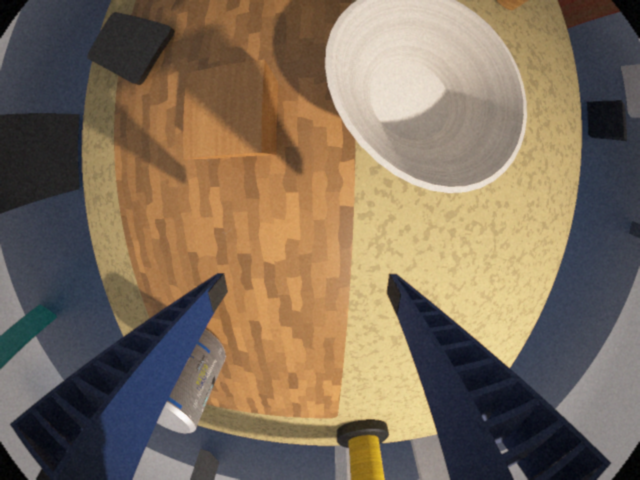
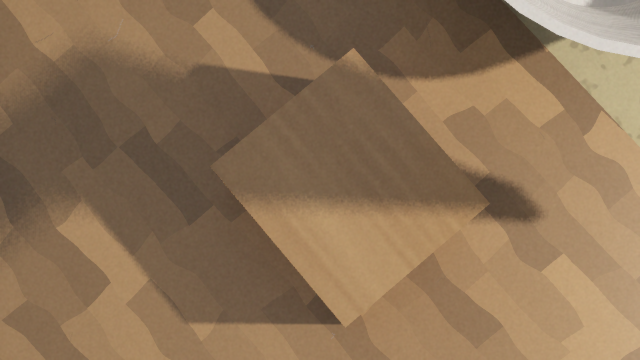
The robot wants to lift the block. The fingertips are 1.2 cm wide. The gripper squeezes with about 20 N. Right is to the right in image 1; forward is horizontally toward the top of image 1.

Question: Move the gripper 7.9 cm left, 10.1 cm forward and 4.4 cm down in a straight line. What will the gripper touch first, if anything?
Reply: The block
